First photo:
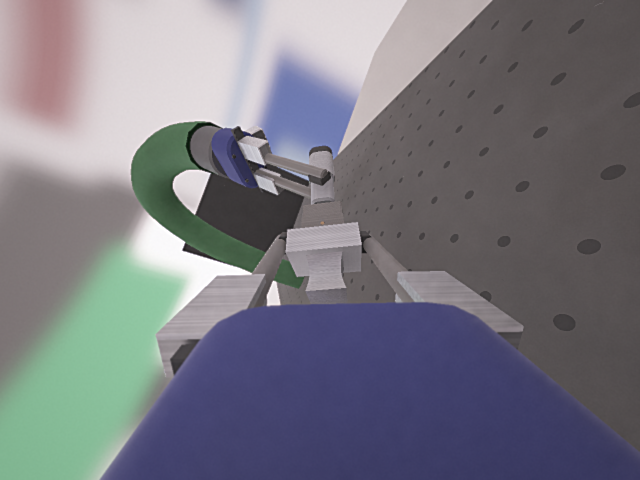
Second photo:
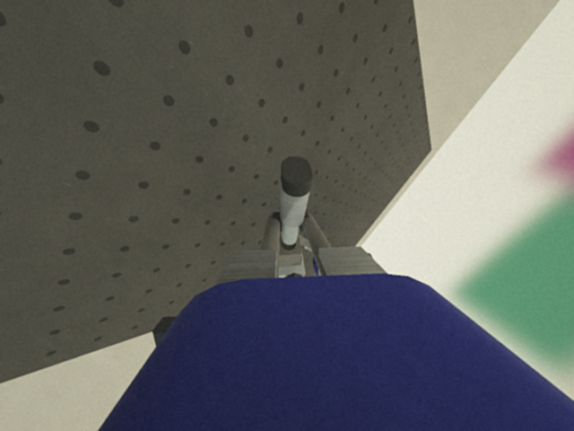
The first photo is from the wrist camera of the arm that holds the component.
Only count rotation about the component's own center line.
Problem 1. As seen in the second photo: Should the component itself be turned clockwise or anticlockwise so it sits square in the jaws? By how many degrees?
anticlockwise, 8 deg
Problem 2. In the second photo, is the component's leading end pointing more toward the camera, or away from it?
toward
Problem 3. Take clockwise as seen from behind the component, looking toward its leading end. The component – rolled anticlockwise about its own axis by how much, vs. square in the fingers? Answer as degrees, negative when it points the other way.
8
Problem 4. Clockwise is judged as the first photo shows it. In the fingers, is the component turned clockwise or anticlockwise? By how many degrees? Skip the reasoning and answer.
anticlockwise, 8 deg
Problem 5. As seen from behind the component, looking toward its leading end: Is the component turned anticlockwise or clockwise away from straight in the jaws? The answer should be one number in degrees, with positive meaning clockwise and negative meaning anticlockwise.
-8
